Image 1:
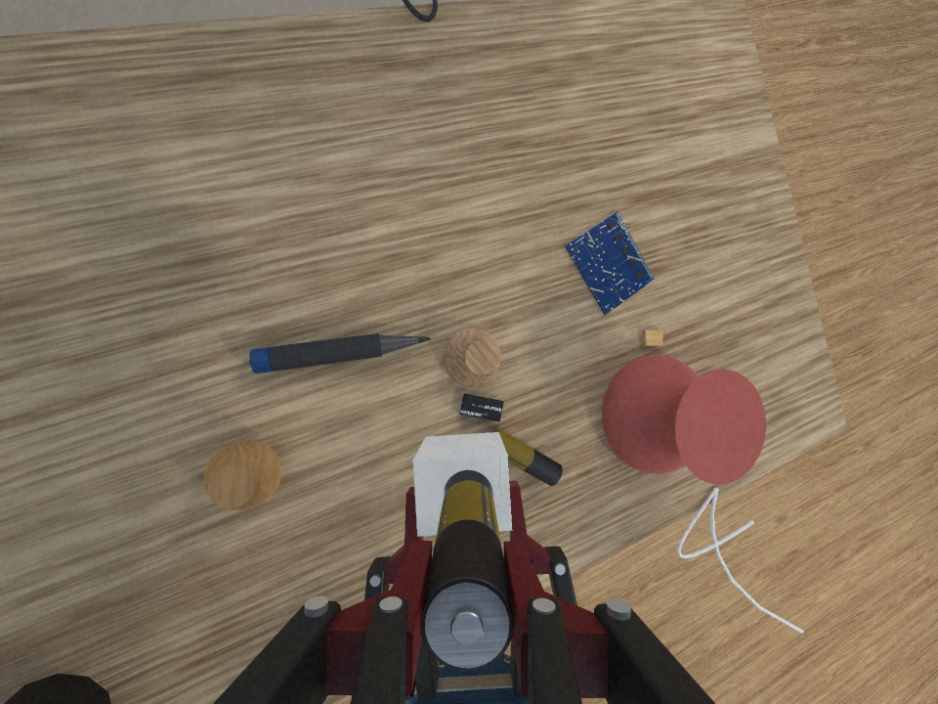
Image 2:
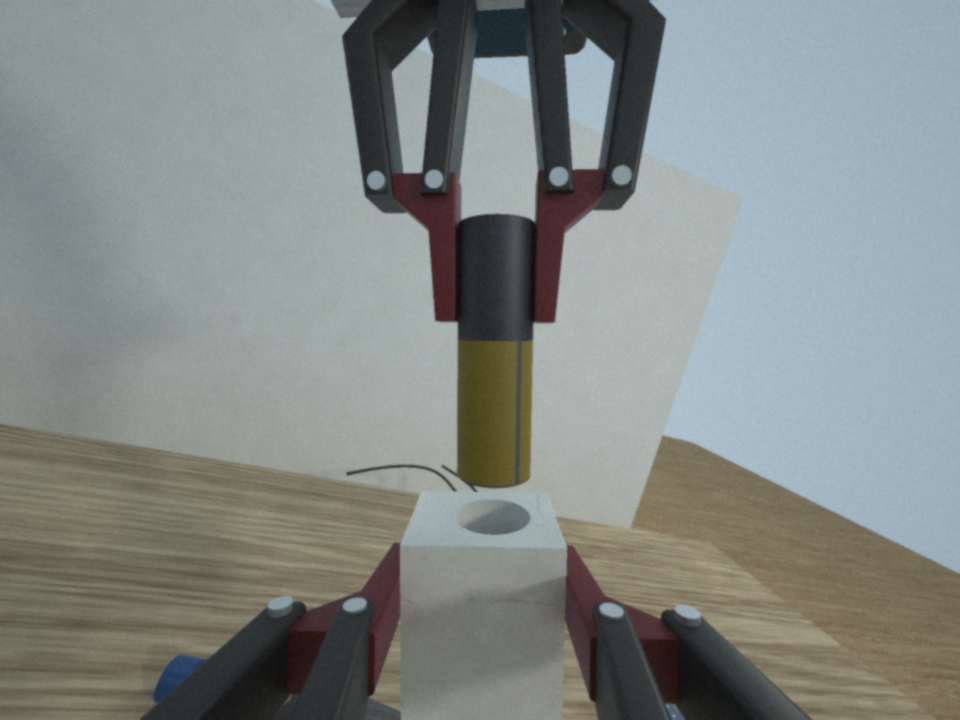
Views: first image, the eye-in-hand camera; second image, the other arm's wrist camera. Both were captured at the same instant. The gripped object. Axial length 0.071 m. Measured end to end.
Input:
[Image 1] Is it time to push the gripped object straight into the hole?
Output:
Yes. It's lined up and straight, so push it straight in.
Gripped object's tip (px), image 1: (468, 505)
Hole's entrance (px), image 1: (468, 495)
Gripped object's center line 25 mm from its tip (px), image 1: (468, 533)
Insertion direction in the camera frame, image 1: [0.00, 0.01, 1.00]
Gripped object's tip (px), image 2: (493, 474)
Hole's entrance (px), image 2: (492, 515)
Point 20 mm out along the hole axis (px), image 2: (493, 447)
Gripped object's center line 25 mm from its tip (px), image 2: (494, 387)
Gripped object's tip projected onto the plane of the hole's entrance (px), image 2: (492, 515)
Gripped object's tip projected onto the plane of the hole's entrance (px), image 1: (468, 495)
